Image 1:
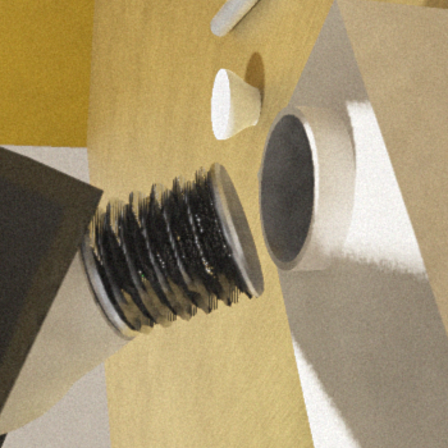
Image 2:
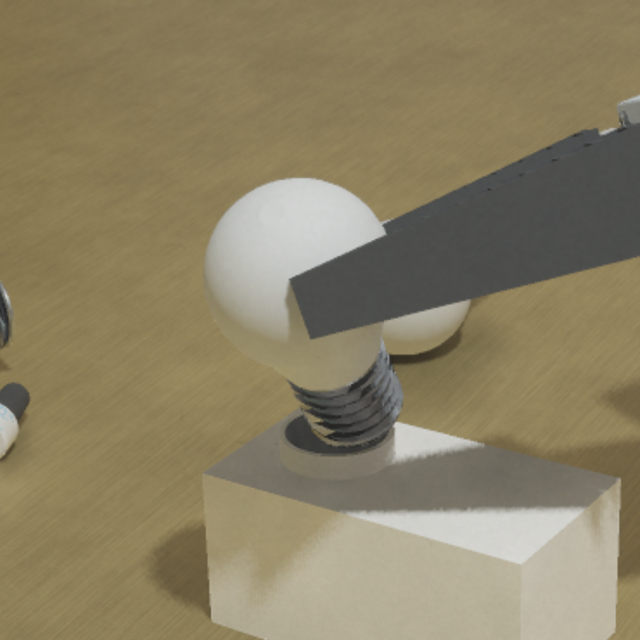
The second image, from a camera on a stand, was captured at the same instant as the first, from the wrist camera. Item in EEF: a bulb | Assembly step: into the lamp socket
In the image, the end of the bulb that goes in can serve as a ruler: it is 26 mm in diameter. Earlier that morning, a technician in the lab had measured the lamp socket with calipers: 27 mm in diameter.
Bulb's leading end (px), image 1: (243, 228)
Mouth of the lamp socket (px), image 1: (284, 189)
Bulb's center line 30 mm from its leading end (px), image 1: (90, 279)
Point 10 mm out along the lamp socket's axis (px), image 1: (232, 188)
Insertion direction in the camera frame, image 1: [0.96, -0.02, 0.28]
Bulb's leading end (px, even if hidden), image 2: (355, 408)
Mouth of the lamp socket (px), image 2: (336, 430)
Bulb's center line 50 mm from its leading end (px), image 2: (303, 286)
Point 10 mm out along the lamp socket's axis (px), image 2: (335, 395)
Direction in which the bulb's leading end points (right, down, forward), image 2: [0.33, 0.54, 0.78]
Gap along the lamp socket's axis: 9 mm
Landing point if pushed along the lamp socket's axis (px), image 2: (356, 439)
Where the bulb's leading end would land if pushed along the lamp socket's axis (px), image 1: (289, 228)
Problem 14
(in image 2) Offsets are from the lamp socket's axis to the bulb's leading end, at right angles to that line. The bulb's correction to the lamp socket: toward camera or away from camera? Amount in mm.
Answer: Away from camera, 6 mm.
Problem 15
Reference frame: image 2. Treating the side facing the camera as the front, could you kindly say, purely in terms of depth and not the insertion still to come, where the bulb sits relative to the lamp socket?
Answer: In front of it
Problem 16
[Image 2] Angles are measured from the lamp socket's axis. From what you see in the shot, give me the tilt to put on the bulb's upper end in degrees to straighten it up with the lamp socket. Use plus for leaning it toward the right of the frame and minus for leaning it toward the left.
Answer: 13.4°
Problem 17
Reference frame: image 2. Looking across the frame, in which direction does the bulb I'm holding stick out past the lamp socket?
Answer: To the right.
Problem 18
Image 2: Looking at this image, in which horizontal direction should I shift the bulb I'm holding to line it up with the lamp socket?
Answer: To the left.
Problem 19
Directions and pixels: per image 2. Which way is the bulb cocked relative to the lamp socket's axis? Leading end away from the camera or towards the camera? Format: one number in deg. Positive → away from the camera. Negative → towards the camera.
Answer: 27.3
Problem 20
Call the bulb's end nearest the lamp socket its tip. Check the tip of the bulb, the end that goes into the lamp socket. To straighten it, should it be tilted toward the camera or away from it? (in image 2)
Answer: Toward the camera
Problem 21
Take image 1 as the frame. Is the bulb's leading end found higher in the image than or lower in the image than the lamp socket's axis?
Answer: Lower
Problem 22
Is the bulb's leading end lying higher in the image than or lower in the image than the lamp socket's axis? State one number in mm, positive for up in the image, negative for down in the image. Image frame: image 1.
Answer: -7
